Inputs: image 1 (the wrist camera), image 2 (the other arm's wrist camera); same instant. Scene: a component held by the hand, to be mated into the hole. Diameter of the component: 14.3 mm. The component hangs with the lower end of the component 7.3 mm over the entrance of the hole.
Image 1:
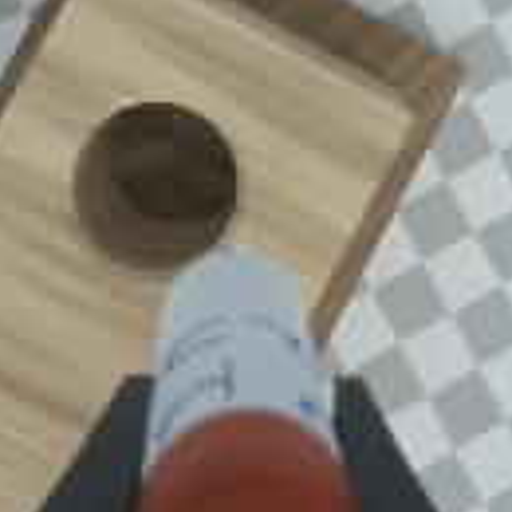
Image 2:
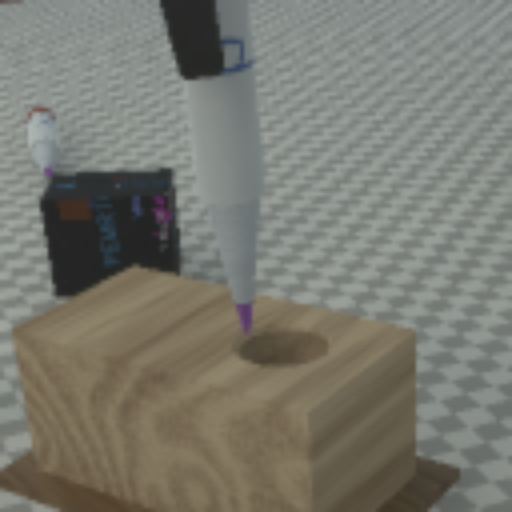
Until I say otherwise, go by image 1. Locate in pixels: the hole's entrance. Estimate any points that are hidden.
(154, 187)
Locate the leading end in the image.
(227, 252)
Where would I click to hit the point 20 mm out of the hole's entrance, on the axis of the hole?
(135, 214)
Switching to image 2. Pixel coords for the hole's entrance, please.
(283, 343)
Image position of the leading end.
(247, 332)
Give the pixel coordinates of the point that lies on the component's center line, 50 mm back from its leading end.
(223, 111)
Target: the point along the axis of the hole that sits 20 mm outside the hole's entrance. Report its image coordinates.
(279, 262)
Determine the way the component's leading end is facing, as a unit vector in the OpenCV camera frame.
[0.07, 0.80, 0.59]
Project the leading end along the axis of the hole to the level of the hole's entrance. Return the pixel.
(249, 362)
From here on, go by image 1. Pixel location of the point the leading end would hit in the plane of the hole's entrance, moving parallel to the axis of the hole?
(231, 241)
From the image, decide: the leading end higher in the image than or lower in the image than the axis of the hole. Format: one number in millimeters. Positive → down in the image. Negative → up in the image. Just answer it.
6.8
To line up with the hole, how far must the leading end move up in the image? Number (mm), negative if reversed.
6.8
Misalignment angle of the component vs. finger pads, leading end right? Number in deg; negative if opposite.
-2
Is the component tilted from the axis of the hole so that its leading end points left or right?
Left
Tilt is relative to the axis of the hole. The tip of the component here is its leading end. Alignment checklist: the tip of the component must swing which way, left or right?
right
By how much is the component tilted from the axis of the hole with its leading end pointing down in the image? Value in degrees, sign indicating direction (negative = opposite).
-1
